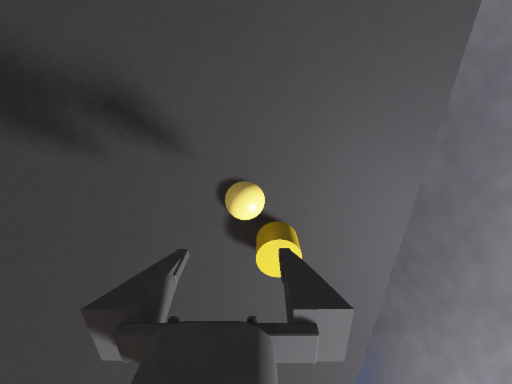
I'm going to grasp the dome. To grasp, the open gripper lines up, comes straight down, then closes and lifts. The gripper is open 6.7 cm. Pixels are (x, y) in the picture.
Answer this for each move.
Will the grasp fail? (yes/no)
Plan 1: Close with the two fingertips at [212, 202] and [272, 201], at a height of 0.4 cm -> no
